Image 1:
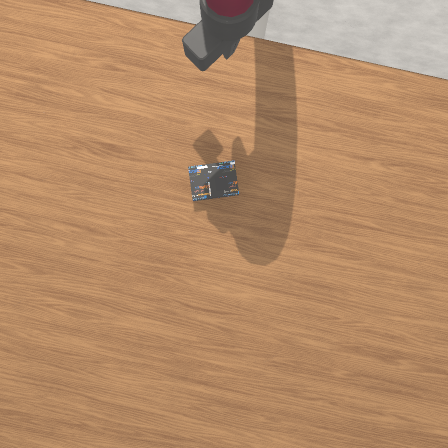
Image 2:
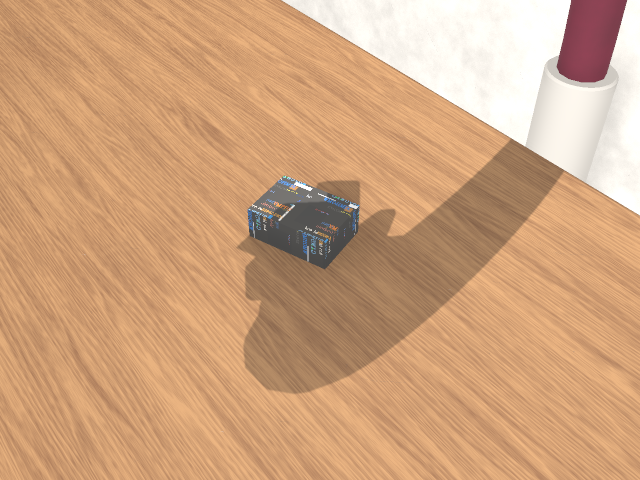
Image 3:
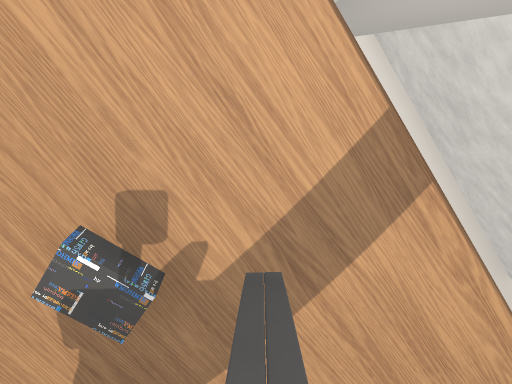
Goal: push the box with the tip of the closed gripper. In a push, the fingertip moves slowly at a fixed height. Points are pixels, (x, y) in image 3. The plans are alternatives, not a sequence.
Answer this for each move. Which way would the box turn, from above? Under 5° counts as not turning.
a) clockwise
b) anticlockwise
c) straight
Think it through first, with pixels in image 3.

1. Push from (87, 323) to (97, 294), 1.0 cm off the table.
Center of mass: (101, 284)
Looking along the push, its line passes 0.1 cm left of the center of mass.
That leaves almost no lever to turn it.
Answer: c

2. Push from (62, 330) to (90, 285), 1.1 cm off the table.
Center of mass: (101, 284)
Looking along the push, its line passes 0.8 cm left of the center of mass.
Pushing on the left turns it clockwise.
Answer: a

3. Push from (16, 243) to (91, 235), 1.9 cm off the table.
Center of mass: (101, 284)
Looking along the push, its line passes 4.8 cm left of the center of mass.
Pushing on the left turns it clockwise.
Answer: a

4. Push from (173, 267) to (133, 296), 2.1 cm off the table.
Center of mass: (101, 284)
Looking along the push, its line passes 2.5 cm left of the center of mass.
Pushing on the left turns it clockwise.
Answer: a

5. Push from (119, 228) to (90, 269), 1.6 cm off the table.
Center of mass: (101, 284)
Looking along the push, its line passes 1.5 cm right of the center of mass.
Pushing on the right turns it counterclockwise.
Answer: b
